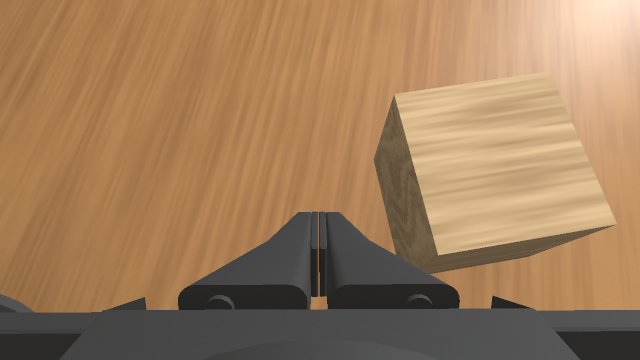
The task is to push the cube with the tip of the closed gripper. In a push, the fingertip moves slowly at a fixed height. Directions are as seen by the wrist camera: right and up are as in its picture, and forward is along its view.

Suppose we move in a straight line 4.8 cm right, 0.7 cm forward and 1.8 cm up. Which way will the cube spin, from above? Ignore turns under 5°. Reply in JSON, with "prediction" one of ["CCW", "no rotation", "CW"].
{"prediction": "no rotation"}
